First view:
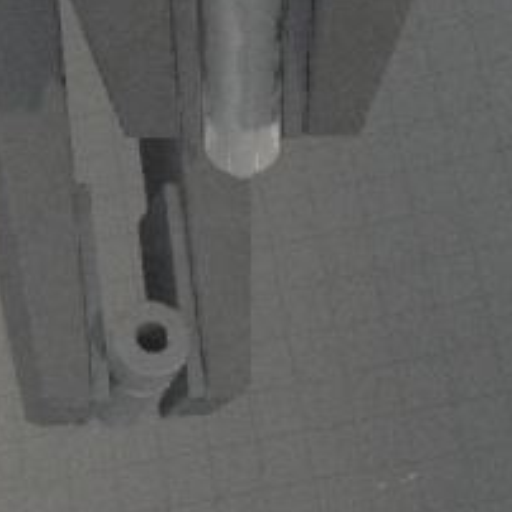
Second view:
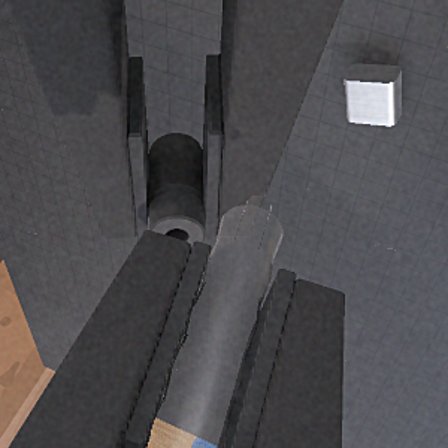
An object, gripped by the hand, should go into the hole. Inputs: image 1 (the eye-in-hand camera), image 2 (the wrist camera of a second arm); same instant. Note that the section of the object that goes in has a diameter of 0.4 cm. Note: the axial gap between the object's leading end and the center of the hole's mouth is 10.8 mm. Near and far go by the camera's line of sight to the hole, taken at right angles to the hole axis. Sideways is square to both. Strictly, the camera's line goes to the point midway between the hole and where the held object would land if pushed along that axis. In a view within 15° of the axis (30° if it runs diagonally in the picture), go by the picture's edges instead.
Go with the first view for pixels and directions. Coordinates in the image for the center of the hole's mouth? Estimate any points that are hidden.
(152, 336)

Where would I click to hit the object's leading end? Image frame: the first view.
(242, 165)

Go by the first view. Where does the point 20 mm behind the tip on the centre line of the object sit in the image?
(241, 76)

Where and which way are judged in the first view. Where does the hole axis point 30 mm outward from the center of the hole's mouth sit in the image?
(210, 232)

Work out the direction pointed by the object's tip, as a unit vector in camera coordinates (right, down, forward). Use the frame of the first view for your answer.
[0.04, 0.40, 0.91]

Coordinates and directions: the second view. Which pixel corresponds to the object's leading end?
(259, 204)

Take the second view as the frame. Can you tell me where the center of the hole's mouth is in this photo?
(176, 237)

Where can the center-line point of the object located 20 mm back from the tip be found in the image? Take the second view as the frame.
(229, 301)

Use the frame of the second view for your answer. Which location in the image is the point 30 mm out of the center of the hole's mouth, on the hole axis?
(178, 375)

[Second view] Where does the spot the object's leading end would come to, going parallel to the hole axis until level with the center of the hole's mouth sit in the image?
(254, 155)

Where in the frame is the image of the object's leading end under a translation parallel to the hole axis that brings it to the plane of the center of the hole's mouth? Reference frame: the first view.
(220, 204)

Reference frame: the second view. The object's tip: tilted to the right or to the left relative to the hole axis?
Right

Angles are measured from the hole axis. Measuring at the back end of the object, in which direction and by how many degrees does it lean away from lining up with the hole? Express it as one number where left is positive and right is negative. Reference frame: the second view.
+16°

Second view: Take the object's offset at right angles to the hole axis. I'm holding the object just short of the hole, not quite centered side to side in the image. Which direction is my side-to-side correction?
Leftward.

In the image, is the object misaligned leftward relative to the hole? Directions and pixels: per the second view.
No

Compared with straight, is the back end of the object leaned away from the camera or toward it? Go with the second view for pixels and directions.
Toward the camera

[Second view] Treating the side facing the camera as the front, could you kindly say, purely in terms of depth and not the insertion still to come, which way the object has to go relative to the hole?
Toward the back

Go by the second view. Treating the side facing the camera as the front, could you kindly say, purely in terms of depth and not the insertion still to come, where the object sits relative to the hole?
In front of it

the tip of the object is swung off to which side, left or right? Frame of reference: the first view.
right

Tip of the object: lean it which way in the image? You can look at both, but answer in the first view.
Left
